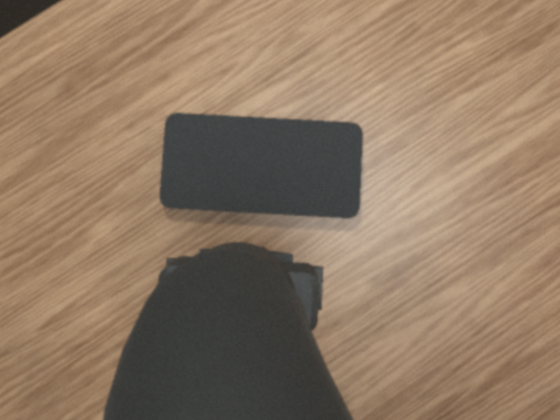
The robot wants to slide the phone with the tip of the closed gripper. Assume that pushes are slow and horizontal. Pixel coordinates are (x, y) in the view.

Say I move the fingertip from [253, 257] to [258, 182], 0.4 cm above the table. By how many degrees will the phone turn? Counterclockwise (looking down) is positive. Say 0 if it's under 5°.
0
